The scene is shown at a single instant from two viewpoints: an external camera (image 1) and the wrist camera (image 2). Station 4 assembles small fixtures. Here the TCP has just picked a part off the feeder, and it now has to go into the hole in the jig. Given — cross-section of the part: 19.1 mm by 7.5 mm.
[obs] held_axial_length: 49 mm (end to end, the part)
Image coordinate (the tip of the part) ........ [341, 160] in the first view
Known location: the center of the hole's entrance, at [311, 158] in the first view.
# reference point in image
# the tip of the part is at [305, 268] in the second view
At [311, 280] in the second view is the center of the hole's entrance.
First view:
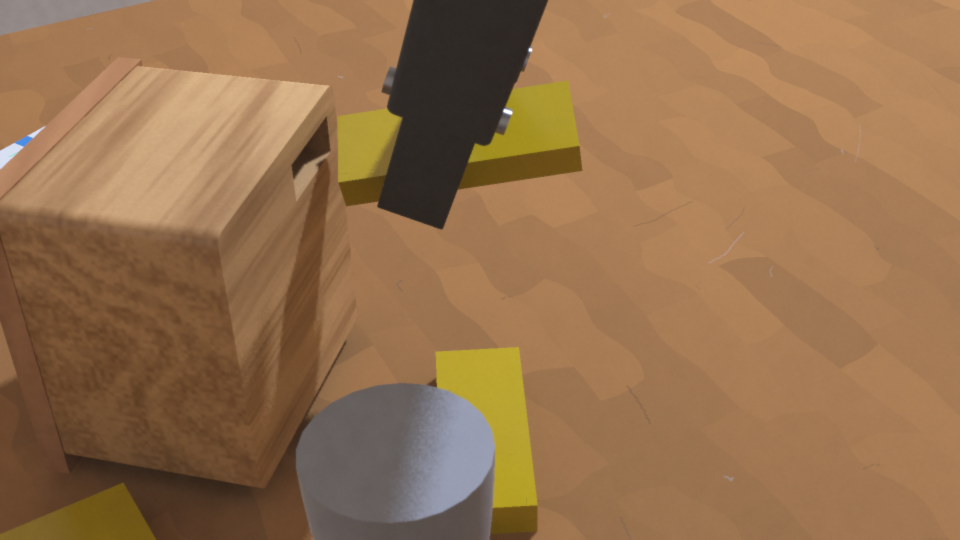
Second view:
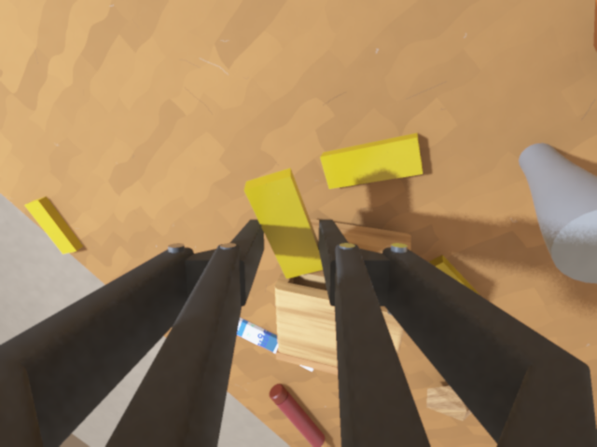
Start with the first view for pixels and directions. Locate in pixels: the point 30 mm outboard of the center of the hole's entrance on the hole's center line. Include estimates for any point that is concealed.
[450, 174]

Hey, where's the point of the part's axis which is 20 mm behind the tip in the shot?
[435, 146]

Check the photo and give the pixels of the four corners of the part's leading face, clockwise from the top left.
[337, 116], [345, 140], [346, 206], [338, 182]

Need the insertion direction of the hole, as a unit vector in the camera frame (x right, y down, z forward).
[-0.97, -0.13, 0.22]

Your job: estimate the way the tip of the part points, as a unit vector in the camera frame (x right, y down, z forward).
[-0.99, 0.15, 0.06]

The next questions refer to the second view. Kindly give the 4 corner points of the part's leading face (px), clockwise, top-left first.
[286, 267], [324, 258], [325, 268], [286, 278]

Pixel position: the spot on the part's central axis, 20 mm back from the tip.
[291, 235]

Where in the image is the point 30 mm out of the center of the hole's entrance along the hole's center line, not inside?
[312, 227]

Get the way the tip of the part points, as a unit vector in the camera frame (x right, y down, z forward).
[0.31, 0.78, 0.54]

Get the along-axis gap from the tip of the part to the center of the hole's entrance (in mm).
5.3

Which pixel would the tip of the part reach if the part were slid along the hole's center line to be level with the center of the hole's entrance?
[305, 277]

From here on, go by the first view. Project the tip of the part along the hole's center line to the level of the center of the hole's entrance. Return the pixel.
[318, 158]

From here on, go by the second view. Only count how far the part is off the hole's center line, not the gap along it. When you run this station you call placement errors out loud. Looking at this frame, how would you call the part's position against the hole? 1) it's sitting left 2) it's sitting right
1

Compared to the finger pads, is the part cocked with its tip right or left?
right

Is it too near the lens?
No

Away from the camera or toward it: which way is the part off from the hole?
away

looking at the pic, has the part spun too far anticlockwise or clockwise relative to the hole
anticlockwise

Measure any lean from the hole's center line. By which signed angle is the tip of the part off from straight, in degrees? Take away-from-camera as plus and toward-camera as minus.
+3°

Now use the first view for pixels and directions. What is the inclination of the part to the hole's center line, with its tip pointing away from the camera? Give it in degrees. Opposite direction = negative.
-10
